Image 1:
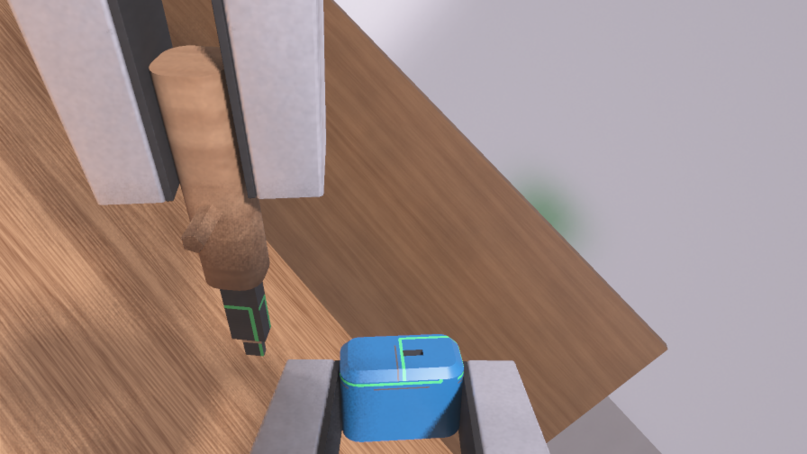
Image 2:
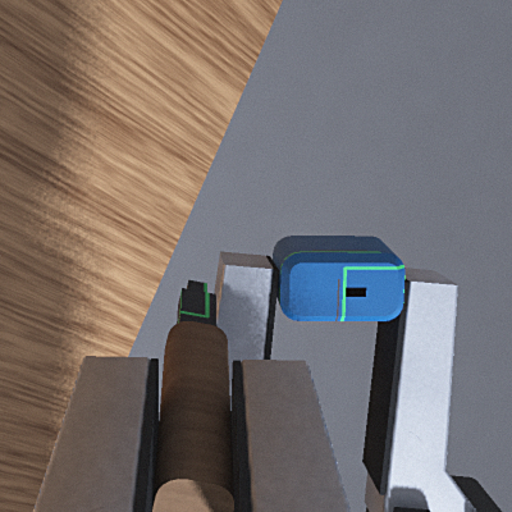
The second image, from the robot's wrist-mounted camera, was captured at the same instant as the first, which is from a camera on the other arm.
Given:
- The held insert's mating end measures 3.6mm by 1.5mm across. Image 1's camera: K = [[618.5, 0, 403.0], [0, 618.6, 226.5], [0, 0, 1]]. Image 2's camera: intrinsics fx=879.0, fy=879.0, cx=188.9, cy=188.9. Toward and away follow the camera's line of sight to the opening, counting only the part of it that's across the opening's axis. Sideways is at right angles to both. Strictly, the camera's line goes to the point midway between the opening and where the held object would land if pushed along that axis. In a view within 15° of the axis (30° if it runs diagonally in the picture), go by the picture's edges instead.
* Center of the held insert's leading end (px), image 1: x=256, y=352
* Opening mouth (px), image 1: x=413, y=352
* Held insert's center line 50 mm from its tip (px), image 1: x=204, y=117
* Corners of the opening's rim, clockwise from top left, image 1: x=402, y=350, x=422, y=349, x=423, y=355, x=403, y=356
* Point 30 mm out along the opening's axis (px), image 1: x=416, y=210
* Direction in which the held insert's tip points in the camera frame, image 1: [-0.01, 0.78, 0.63]
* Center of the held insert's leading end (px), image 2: x=197, y=284
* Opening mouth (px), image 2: x=355, y=292
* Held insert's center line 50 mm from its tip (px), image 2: x=193, y=465
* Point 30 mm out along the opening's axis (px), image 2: x=394, y=347
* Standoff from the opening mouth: 0 mm
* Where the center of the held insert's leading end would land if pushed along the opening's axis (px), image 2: x=197, y=284
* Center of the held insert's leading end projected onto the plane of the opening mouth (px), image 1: x=256, y=354
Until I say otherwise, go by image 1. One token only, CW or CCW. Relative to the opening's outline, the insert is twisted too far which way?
CW
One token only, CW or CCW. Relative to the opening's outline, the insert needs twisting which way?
CCW
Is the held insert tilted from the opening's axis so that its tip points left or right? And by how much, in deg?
Right, 2°
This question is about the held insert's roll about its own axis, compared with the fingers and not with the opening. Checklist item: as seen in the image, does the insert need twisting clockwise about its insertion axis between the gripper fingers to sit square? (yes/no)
No
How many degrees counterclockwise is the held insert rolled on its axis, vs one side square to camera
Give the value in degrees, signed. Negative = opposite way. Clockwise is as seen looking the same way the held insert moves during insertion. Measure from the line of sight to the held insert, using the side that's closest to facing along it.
-26
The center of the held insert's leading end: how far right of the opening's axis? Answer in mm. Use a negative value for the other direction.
-30
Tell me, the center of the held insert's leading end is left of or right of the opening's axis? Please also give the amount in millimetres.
Left, 30 mm
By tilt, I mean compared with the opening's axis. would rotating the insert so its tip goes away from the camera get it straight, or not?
no
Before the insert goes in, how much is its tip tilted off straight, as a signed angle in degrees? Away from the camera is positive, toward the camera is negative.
+13°
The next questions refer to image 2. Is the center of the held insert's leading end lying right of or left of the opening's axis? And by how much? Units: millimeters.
Left, 27 mm
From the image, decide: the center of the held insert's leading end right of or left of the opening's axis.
Left
